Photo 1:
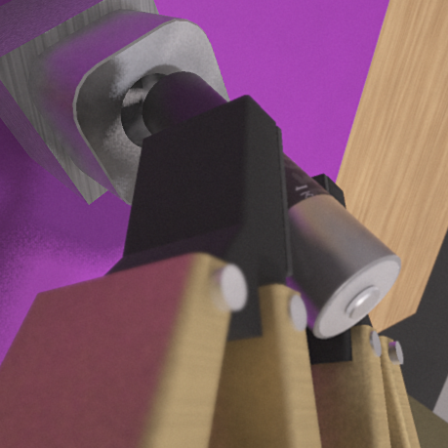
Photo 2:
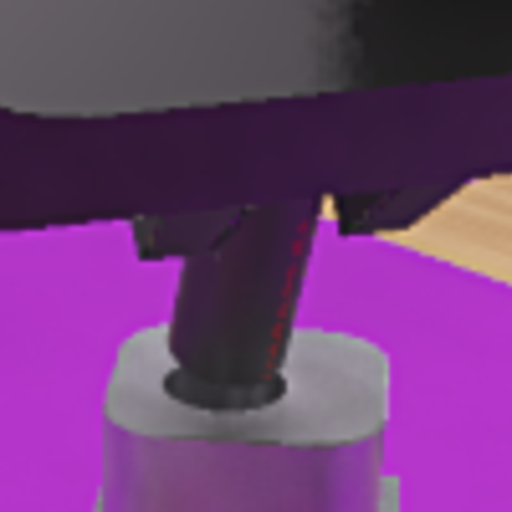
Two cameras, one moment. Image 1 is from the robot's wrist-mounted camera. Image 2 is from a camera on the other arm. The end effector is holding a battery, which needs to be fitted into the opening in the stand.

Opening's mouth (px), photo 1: (155, 112)
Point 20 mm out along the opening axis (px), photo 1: (205, 133)
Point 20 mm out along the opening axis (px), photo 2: (228, 259)
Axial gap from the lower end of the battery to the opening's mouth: 4 mm
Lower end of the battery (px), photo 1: (176, 105)
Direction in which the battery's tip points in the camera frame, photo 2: [-0.17, 0.68, 0.71]
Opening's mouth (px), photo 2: (225, 384)
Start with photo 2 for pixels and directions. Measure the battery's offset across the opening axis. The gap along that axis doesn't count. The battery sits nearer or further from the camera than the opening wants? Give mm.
Further, 4 mm.
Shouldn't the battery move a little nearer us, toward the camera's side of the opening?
Yes
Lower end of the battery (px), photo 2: (226, 350)
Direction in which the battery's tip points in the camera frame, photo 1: [-0.54, -0.59, 0.60]
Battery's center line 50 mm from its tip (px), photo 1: (302, 238)
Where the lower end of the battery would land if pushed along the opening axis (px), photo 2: (225, 373)
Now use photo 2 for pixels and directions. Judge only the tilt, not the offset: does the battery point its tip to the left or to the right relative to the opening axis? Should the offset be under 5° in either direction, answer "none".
Left
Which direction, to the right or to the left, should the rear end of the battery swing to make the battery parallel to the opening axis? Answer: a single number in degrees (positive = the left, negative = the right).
8
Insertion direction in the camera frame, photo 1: [-0.68, -0.35, 0.64]
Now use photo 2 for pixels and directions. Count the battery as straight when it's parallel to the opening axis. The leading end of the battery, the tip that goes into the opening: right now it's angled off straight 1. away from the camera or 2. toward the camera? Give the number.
1
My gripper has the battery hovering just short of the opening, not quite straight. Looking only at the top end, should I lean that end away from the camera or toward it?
Away from the camera.
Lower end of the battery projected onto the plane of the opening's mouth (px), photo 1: (167, 102)
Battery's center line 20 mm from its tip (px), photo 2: (249, 242)
